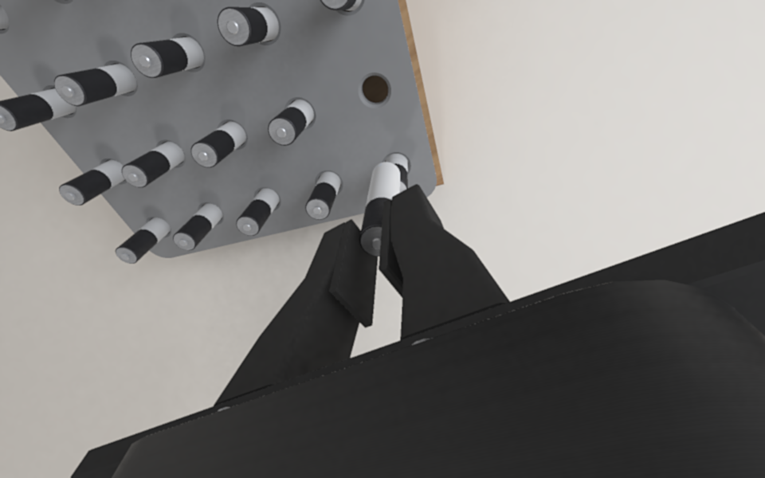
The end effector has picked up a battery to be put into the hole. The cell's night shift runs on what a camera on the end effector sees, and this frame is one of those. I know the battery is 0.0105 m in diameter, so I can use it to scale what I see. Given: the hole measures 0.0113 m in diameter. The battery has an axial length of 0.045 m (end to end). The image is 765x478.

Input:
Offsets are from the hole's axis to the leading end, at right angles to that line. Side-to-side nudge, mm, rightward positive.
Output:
-11.2 mm
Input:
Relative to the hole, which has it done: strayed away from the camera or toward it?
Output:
away
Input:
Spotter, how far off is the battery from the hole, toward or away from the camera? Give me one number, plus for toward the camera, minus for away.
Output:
-22.1 mm
